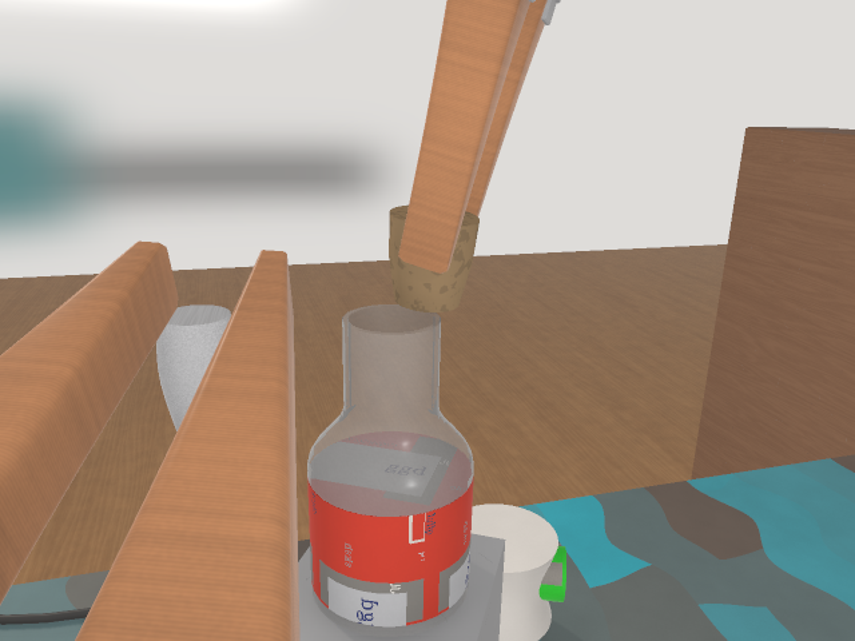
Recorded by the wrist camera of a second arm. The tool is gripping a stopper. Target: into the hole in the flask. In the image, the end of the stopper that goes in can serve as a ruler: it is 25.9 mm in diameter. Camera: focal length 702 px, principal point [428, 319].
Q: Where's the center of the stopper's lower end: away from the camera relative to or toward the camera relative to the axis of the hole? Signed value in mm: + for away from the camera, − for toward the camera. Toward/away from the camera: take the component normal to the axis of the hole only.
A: 10.4
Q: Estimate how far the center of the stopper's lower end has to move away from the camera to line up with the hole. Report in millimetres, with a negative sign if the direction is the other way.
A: -10.4
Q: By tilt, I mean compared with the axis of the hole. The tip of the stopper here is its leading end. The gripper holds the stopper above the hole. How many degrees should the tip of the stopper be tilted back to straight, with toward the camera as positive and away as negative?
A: +4°
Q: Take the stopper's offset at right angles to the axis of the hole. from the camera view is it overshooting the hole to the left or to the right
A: to the right
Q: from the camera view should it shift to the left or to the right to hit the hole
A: to the left
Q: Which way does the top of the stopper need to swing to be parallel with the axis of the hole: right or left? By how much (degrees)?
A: 4 degrees left
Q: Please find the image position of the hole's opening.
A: [391, 318]
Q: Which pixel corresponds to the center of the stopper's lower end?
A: [426, 300]
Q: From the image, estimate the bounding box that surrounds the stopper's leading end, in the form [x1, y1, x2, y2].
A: [394, 290, 458, 312]
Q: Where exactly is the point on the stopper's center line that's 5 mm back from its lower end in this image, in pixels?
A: [428, 285]
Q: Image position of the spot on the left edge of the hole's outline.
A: [348, 317]
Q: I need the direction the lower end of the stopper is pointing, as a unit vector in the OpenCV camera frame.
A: [-0.09, 0.93, 0.36]
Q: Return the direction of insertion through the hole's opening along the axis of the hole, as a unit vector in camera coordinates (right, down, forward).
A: [-0.02, 0.95, 0.31]
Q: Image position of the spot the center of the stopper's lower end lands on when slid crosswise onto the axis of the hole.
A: [391, 310]
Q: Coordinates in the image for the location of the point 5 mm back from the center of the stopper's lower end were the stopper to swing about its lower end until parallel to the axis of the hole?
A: [427, 285]
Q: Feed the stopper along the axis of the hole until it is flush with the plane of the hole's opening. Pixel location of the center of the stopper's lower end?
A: [426, 308]
